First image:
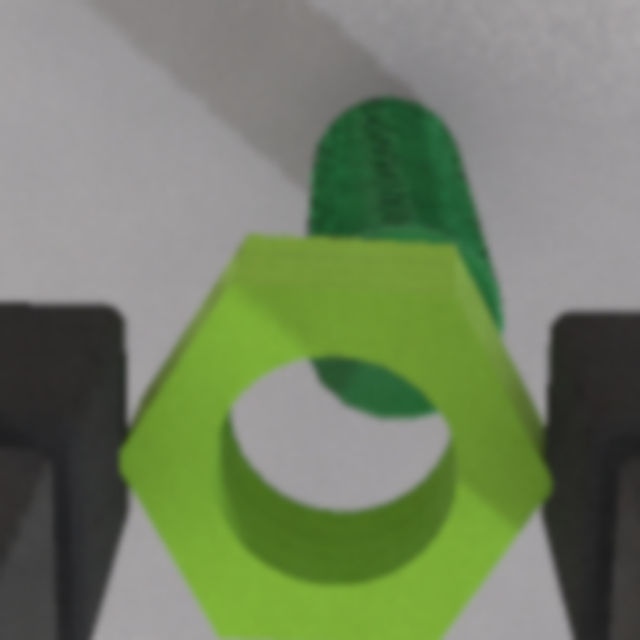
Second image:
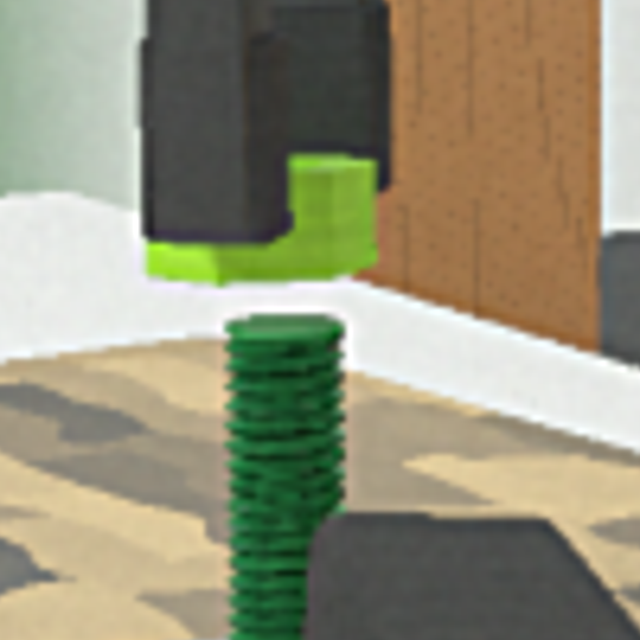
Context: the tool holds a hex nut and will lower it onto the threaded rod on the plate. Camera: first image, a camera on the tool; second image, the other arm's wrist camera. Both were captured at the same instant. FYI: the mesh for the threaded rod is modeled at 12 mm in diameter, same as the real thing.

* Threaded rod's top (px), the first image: [403, 326]
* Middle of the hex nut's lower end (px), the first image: [342, 406]
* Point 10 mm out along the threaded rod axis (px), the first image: [408, 378]
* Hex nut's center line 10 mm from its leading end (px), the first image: [334, 471]
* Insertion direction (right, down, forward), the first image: [-0.01, -0.28, 0.96]
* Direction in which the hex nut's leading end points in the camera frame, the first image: [0.03, -0.30, 0.95]
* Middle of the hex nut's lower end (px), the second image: [260, 272]
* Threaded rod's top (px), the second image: [284, 322]
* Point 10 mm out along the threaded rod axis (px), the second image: [282, 217]
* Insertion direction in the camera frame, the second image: [0.05, 0.97, 0.24]
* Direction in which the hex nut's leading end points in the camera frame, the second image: [0.05, 0.98, 0.20]
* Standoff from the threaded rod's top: 4.1 mm
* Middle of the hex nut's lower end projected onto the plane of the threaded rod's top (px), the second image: [261, 314]
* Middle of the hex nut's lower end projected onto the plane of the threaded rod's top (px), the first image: [342, 383]

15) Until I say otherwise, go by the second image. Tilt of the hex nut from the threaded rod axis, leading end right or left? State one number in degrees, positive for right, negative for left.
0.4

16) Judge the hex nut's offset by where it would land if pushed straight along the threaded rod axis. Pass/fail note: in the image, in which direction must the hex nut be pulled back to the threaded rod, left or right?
Right

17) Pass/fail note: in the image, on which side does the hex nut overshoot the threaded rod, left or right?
Left

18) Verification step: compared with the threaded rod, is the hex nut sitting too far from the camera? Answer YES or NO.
YES

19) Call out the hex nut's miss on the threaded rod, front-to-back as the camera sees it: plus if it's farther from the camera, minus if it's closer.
+4.4 mm
